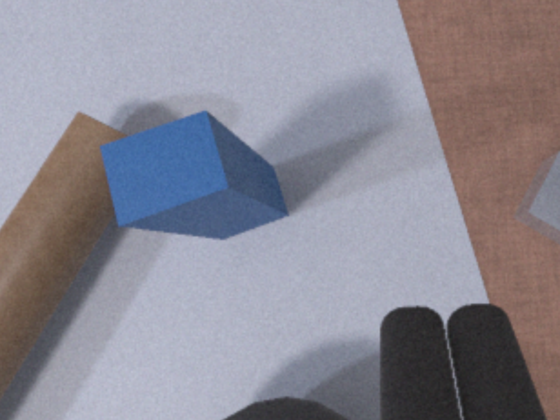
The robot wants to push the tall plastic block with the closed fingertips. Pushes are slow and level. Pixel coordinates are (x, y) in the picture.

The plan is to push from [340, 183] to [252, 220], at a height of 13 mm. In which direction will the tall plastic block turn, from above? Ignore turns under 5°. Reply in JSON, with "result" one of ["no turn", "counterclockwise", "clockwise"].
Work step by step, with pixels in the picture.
In the picture, it goes mostly left.
The center of mass is at [216, 189]. Projected to the push's height, it's at [240, 199].
The push's line passes below the center of mass.
Pushing left, below the center of mass, turns it clockwise.
Answer: {"result": "clockwise"}
